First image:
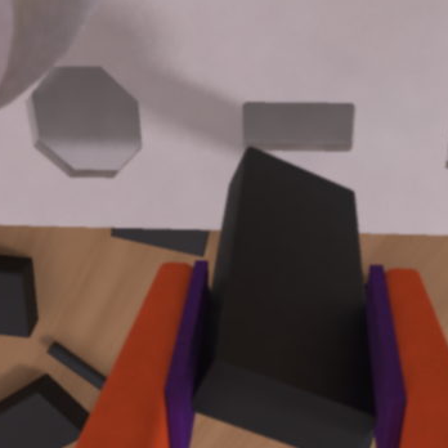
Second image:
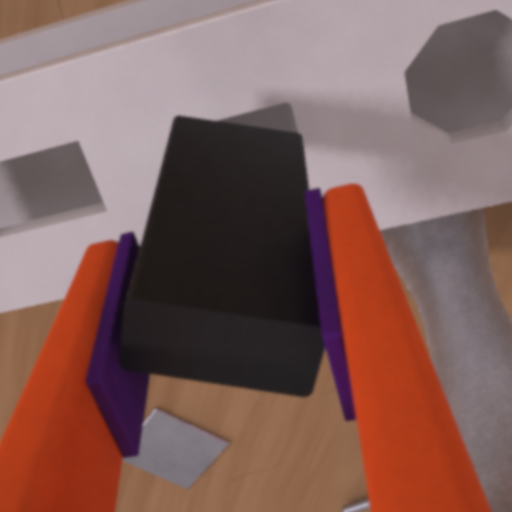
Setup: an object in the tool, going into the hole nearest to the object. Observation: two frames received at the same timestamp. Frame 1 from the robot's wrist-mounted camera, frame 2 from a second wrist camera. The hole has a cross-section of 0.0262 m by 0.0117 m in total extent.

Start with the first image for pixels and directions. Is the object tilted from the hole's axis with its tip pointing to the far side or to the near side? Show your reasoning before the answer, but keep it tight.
Tip at (291, 190)
50 mm back along its center line: (286, 337)
If it were straight, that would be at (288, 320)
The difference has a component of 17.3 px to the far side
At about 5.0 px/mm, that's 17.3 / 5.0 = 3.5 mm
Its tail end leans asin(3.5 / 50) = 4° that way, so its tip points to the near side
Final answer: Near side
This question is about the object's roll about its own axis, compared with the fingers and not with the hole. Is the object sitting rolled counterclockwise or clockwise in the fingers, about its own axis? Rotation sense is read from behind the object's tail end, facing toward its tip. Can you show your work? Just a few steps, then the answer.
Across its tip, its midline runs from (237, 167) to (344, 212)
Square in the fingers, that would run from (232, 189) to (351, 191)
So it's rolled about 24° clockwise
Final answer: Clockwise
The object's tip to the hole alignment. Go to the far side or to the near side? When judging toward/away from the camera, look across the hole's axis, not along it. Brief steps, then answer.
The first image: tip at (291, 190), hole at (297, 127)
The second image: tip at (234, 150), hole at (238, 139)
Let g be the gap along the axis, d the offset away from the first image's camera, and s the offset to the right in the first image
s ≈ -1.0 mm
In the first image it looks 13.2 mm out along the axis: 0.34 g + 0.94 d + 0.01 s = 13.2
In the second image it looks 2.2 mm out along the axis: 0.42 g - 0.87 d + 0.26 s = 2.2
Solving: g = 20.0 mm, d = 6.8 mm
Final answer: Near side
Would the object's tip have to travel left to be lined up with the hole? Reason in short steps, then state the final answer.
Tip at (291, 190), hole at (297, 127)
Gap along the axis ≈ 19.9 mm
Pushed straight in, it lands at (292, 155)
Its miss has a component of 4.4 px left
Scale that way ≈ 4.23 px/mm
Offset = 4.4 / 4.23 = 1.0 mm
Final answer: No
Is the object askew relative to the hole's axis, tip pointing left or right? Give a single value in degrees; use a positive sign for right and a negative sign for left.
0
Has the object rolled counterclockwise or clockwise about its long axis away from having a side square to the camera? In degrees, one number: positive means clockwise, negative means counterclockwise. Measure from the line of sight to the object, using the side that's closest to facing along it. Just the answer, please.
24
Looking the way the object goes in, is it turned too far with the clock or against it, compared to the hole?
With it
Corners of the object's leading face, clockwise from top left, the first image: (247, 144), (357, 192), (332, 232), (226, 188)
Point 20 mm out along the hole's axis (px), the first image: (297, 160)
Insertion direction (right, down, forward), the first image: [0.08, -0.58, 0.81]
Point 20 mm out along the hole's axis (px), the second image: (238, 181)
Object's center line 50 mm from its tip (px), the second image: (225, 279)
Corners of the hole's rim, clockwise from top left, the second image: (175, 131), (290, 101), (302, 148), (190, 175)
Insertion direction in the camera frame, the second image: [0.08, -0.58, 0.81]
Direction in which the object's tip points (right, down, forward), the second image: [0.09, -0.52, 0.85]
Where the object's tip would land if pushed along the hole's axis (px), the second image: (235, 110)
